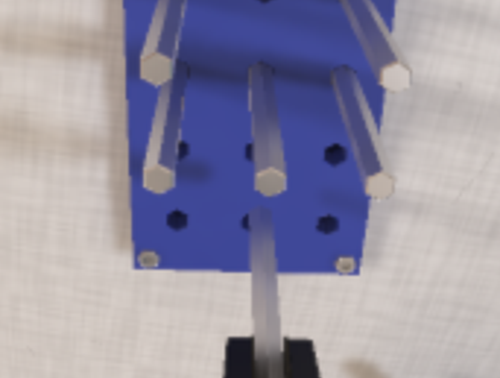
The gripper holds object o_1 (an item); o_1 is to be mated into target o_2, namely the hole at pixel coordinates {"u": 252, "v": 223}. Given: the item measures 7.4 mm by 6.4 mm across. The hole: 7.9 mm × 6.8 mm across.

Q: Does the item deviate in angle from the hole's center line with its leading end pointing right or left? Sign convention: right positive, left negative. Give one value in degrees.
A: 0
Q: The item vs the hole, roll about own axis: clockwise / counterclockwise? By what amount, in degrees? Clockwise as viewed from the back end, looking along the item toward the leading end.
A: Hard to tell from this view: probably between 5 deg clockwise and 31 deg counterclockwise. A closer look or another angle would help.
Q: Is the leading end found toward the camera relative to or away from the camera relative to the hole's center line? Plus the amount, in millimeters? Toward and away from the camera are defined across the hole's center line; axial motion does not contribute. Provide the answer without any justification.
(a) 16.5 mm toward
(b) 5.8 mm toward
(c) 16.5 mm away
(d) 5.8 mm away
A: a
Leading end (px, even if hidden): [260, 215]
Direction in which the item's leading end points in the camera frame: [0.04, -0.53, 0.85]
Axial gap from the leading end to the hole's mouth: 21.7 mm
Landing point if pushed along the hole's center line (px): [258, 177]
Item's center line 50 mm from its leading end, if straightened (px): [266, 333]
